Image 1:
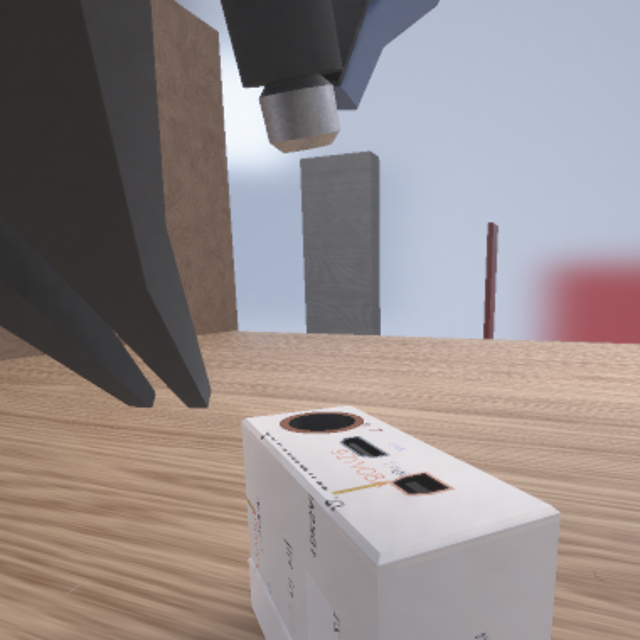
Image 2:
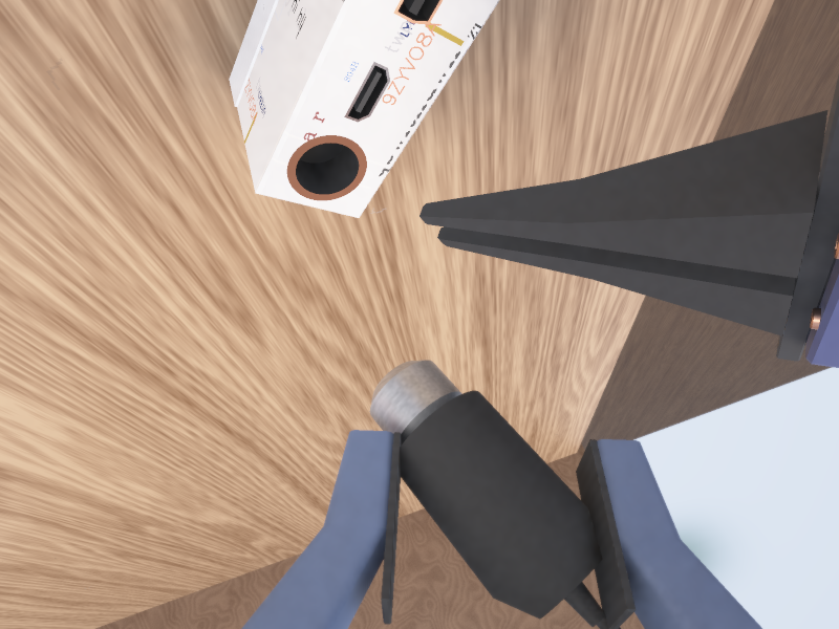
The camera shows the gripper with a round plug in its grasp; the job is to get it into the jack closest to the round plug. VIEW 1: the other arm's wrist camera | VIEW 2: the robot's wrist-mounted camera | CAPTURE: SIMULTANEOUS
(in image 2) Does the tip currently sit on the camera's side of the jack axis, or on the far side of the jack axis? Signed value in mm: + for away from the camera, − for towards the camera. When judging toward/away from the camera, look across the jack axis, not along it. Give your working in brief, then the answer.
Image 2: tip at (396, 381), jack at (327, 169)
Image 1: tip at (307, 148), jack at (322, 421)
Let g be the gap along the axis, d the offset away from image 2's camera, and s the offset to the right in image 2
s ≈ -0.3 mm
In image 2 it looks 44.4 mm out along the axis: 0.65 g + 0.76 d = 44.4
In image 1 it looks 64.4 mm out along the axis: 0.97 g + 0.13 d - 0.23 s = 64.4
Solving: g = 66.1 mm, d = 1.9 mm
Answer: 1.9
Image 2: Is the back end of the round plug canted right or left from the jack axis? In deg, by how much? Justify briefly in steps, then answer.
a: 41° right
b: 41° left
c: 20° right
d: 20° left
Tip at (396, 381)
30 mm back along its center line: (493, 496)
If it were straight, that would be at (443, 524)
The difference has a component of 57.0 px right
At about 5.51 px/mm, that's 57.0 / 5.51 = 10.3 mm
Its back end leans asin(10.3 / 30) = 20° that way, so its tip points left
Answer: c
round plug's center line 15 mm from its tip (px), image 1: (291, 73)
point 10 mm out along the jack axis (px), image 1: (320, 384)
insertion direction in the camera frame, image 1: [0.00, 0.98, 0.21]
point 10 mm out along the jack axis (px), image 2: (336, 194)
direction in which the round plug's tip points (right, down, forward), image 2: [-0.62, -0.65, 0.45]
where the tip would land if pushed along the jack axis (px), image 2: (328, 174)
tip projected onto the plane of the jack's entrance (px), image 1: (316, 420)
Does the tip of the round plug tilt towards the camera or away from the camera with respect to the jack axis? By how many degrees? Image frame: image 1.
17° away
